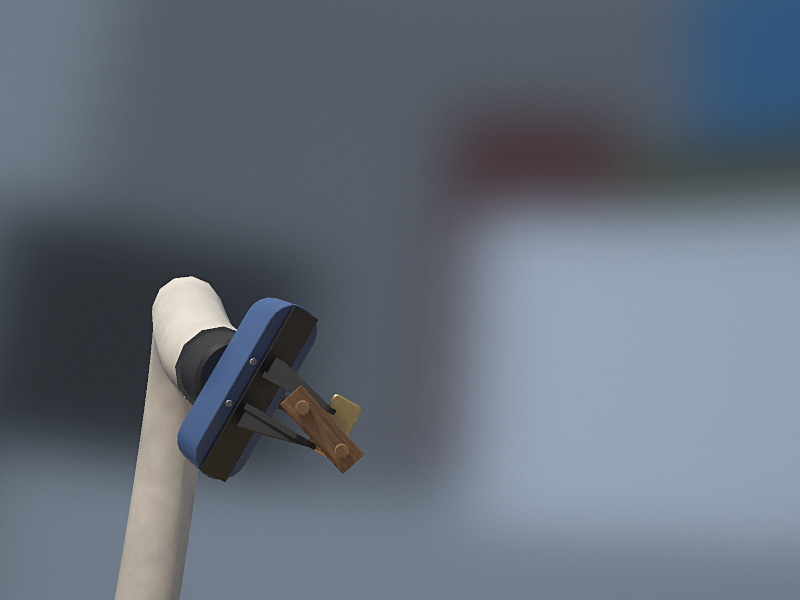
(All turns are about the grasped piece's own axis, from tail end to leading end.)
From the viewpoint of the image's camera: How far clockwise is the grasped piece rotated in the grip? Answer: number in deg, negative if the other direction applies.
18
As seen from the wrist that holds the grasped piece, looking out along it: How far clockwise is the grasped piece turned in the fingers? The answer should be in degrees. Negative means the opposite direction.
-18
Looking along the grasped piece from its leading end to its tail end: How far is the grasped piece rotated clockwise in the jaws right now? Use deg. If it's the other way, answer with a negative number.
18
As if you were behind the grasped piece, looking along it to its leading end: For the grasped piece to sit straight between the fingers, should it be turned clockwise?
yes
